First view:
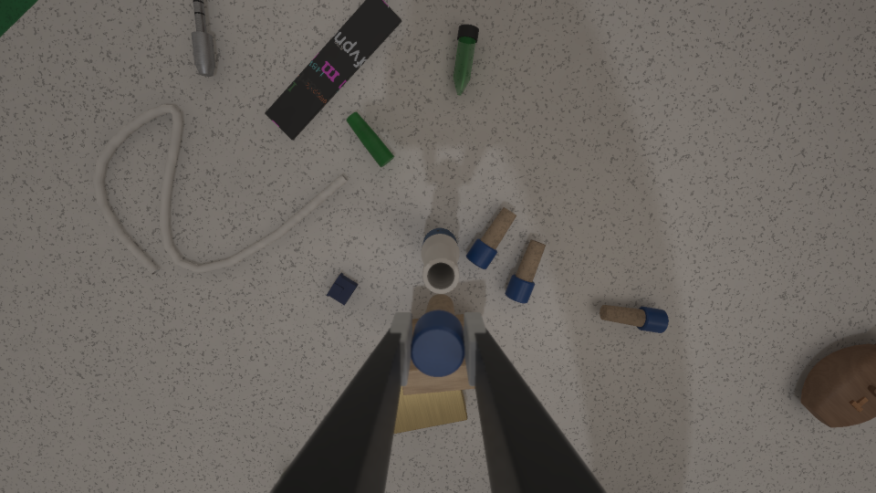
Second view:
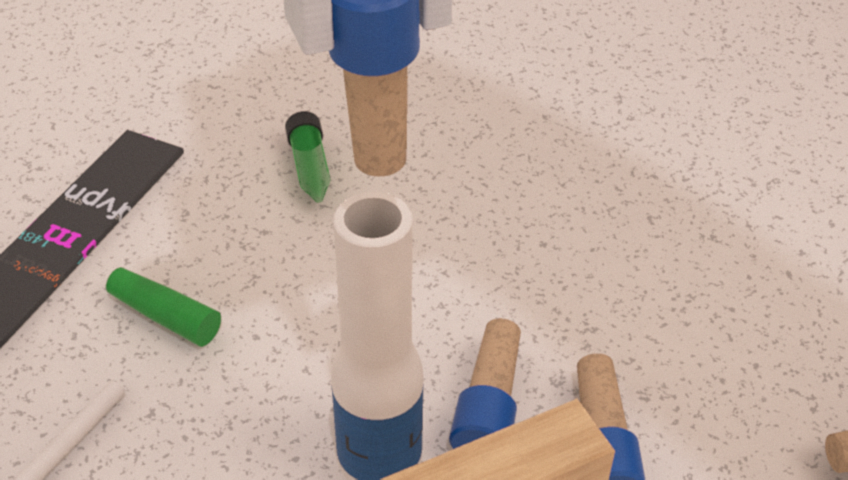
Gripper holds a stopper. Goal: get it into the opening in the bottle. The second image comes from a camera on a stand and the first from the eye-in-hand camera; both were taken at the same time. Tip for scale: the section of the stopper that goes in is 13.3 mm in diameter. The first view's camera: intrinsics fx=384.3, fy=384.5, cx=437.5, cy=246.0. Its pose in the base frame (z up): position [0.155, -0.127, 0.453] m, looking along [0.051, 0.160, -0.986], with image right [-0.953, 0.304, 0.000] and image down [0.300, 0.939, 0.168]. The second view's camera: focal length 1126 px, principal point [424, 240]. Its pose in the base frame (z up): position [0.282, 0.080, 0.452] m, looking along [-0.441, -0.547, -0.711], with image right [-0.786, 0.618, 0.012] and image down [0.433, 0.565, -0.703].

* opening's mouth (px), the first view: [440, 276]
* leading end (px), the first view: [440, 306]
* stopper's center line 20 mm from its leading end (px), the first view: [439, 322]
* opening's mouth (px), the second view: [372, 217]
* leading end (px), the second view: [380, 158]
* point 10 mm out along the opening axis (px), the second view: [372, 187]
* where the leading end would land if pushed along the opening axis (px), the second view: [382, 238]
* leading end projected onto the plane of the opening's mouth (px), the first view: [440, 290]
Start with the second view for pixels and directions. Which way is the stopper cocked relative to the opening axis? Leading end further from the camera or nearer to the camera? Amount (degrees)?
1° further
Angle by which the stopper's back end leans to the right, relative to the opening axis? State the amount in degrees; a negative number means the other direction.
-1
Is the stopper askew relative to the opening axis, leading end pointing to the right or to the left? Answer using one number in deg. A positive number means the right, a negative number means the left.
1
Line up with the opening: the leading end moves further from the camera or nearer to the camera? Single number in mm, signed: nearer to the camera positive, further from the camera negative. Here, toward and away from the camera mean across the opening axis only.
-7.4
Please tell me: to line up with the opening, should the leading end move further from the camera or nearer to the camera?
further
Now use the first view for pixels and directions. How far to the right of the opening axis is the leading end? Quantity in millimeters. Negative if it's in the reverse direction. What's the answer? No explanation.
-0.5
